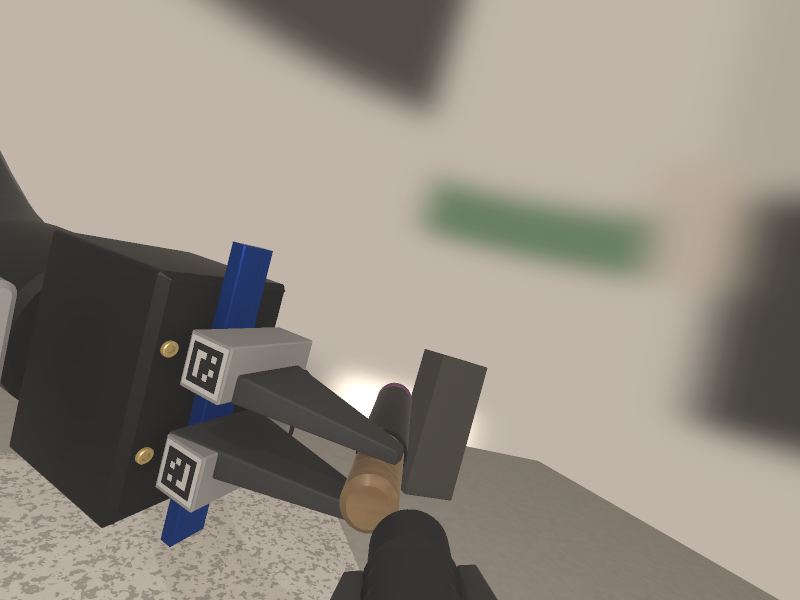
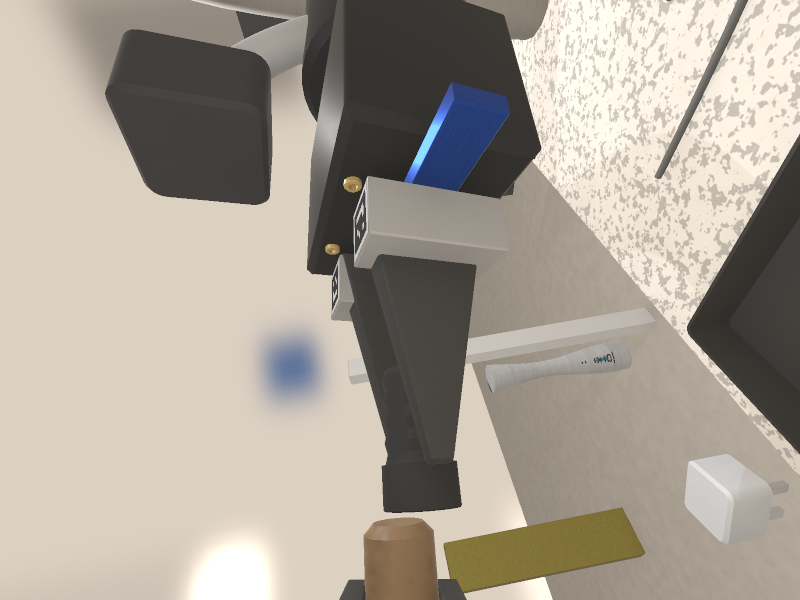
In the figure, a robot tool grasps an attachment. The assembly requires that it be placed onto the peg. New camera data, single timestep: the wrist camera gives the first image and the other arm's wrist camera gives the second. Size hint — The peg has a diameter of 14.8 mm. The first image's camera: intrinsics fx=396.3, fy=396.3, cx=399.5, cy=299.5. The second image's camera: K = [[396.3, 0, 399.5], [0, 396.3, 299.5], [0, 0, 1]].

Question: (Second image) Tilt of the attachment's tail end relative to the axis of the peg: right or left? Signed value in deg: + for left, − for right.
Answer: 0
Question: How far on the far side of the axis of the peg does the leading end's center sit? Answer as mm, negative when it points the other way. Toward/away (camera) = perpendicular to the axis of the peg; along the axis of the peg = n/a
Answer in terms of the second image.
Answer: 12.0
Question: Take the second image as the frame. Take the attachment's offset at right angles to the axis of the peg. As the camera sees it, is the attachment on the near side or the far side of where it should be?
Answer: the far side
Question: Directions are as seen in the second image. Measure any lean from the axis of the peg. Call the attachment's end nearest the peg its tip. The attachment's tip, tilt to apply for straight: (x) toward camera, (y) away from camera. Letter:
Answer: y
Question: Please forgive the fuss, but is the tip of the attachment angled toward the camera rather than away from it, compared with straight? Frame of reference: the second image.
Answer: Yes
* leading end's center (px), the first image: [408, 547]
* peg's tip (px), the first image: [368, 508]
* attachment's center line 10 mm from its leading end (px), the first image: [410, 578]
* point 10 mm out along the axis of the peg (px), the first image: [362, 532]
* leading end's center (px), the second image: [422, 508]
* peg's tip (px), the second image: [398, 521]
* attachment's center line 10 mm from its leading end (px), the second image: [419, 464]
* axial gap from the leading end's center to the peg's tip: 0.7 mm
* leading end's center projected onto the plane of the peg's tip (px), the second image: [422, 511]
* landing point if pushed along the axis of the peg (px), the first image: [409, 546]
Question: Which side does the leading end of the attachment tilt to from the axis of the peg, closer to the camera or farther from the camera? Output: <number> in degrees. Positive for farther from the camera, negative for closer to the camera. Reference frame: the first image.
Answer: 0
